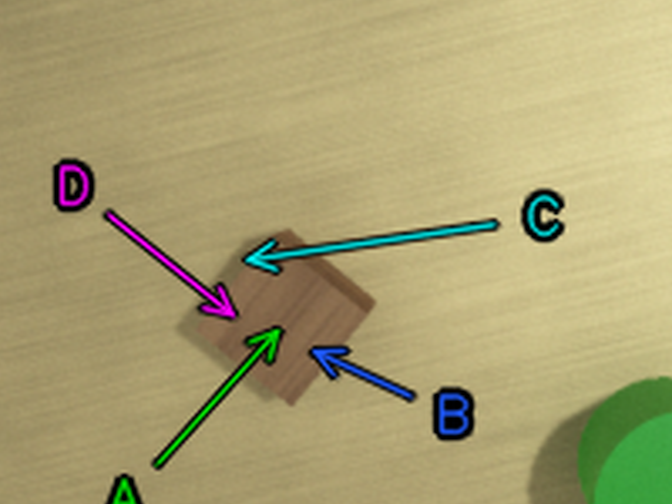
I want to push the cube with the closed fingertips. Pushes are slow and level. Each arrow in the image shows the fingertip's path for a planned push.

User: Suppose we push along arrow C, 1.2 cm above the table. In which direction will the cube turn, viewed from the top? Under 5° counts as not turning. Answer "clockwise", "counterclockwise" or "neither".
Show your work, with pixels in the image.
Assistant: The push goes from [494, 224] to [248, 260].
In the image, it goes mostly left.
The center of mass is at [290, 315].
The push's line passes above the center of mass.
Pushing left, above the center of mass, turns it counterclockwise.
Answer: counterclockwise
